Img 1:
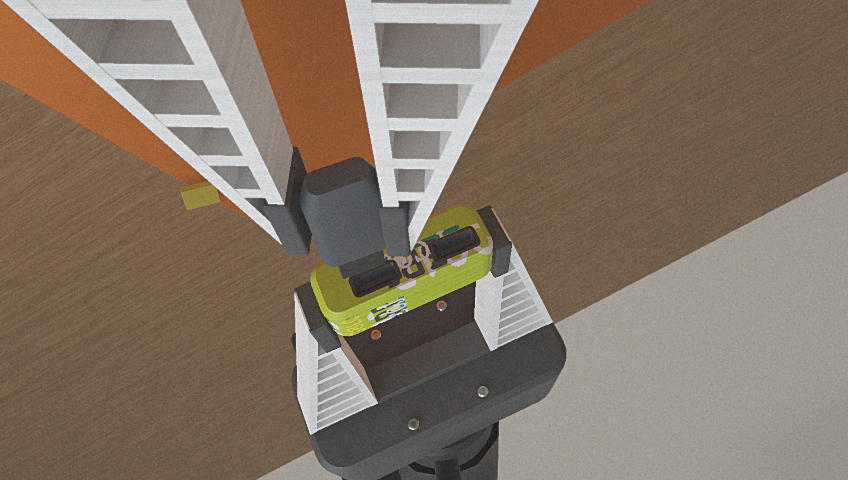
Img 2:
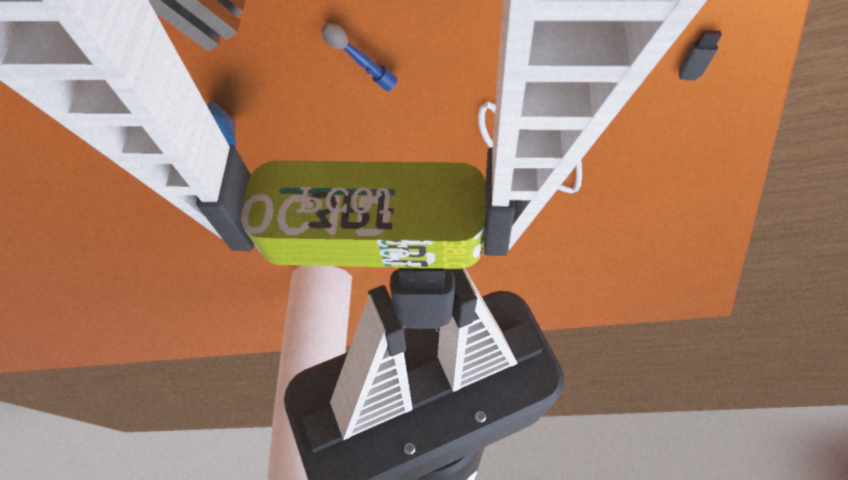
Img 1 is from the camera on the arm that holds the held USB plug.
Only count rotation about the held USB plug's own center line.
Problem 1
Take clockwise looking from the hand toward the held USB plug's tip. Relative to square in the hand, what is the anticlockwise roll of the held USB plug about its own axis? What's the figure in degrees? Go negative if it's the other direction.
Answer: 24
